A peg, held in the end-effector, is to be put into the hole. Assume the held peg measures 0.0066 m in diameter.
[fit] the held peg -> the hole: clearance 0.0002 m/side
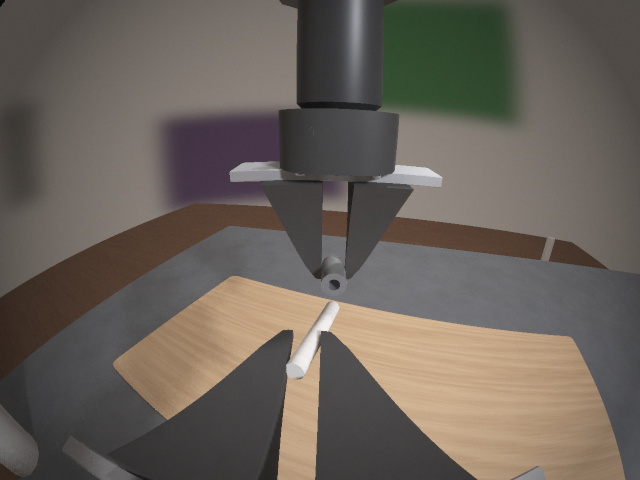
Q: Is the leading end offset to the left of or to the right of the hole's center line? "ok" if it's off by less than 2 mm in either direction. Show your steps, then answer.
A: Leading end at [332, 307], hole at [333, 285]
Gap along the axis ≈ 21.9 mm
Pushed straight in, it lands at [331, 284]
Its miss has a component of 2.1 px left
Scale that way ≈ 1.79 px/mm
Offset = 2.1 / 1.79 = 1.2 mm
Answer: ok
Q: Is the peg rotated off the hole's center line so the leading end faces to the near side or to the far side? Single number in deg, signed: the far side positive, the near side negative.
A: +11
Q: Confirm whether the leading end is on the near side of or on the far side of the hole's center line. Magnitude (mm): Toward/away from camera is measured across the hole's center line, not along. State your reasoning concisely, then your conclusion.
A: Leading end at [332, 307], hole at [333, 285]
Gap along the axis ≈ 21.9 mm
Pushed straight in, it lands at [331, 284]
Its miss has a component of 0.4 px to the near side
Scale that way ≈ 1.54 px/mm
Offset = 0.4 / 1.54 = 0.3 mm
Answer: 0.3 mm to the near side
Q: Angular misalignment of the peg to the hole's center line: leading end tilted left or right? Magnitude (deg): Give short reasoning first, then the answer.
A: Leading end at [332, 307]
50 mm back along its center line: [294, 370]
If it were straight, that would be at [335, 392]
The difference has a component of 38.4 px left
At about 3.15 px/mm, that's 38.4 / 3.15 = 12.2 mm
Its back end leans asin(12.2 / 50) = 14° that way, so its leading end points right
Answer: 14° right
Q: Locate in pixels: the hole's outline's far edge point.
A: [334, 290]
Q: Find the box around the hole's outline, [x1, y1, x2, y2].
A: [327, 279, 340, 290]
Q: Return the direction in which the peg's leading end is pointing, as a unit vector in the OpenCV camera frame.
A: [0.27, -0.18, 0.95]
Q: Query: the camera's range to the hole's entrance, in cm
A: 14.0 cm
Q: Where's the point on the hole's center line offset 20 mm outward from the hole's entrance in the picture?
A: [334, 305]
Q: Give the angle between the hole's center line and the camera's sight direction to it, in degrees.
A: 30
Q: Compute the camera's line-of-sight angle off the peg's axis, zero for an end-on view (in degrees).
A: 28
